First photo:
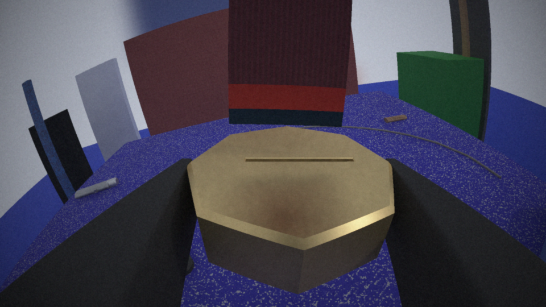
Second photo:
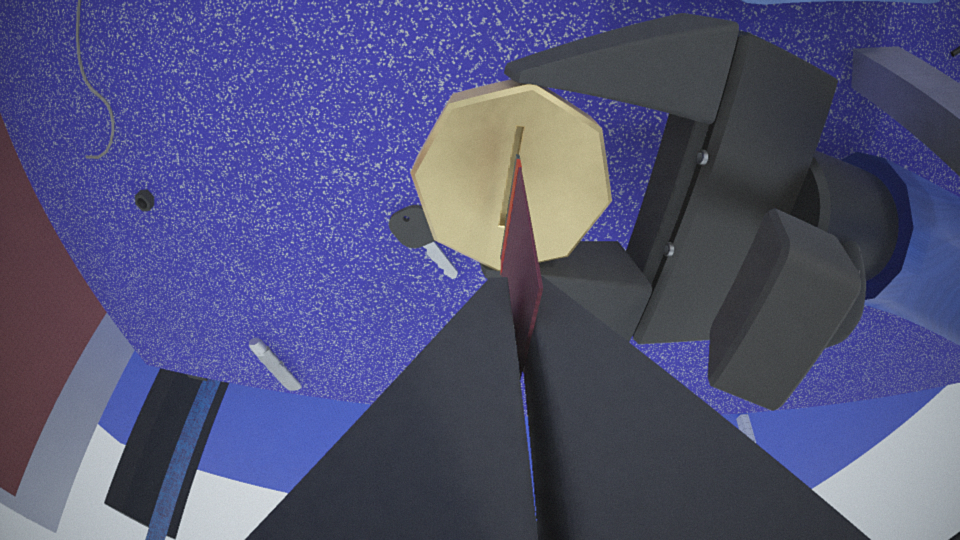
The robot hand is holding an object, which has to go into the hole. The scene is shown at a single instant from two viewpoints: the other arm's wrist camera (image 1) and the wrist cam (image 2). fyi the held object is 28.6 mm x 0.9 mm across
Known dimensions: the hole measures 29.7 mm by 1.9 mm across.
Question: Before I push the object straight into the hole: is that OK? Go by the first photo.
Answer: No. Shift the object 4.1 mm right. Then guide it straight in.
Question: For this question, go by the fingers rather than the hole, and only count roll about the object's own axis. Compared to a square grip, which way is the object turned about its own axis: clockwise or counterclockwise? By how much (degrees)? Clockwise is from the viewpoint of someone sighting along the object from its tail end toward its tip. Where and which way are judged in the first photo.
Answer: Clockwise, 8°
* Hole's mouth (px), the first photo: (300, 159)
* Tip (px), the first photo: (286, 124)
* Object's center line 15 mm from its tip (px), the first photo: (289, 64)
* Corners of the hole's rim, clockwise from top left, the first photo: (245, 157), (352, 157), (354, 161), (245, 161)
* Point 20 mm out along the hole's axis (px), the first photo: (304, 84)
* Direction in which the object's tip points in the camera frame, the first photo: [-0.03, 0.90, 0.43]
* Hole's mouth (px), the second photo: (511, 178)
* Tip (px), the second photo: (509, 207)
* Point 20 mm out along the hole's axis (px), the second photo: (516, 210)
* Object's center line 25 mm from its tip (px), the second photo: (513, 256)
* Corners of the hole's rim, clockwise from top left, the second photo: (516, 126), (524, 127), (505, 226), (498, 226)
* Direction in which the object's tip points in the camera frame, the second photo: [0.03, -0.53, 0.85]
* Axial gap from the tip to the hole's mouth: 9.8 mm
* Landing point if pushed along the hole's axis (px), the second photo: (507, 192)
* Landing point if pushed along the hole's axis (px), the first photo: (285, 159)
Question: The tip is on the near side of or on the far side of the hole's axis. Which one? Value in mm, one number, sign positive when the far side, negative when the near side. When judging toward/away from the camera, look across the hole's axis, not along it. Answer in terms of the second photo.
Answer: 3.9
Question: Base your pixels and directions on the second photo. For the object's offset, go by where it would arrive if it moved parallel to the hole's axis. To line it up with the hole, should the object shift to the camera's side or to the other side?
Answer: the camera's side
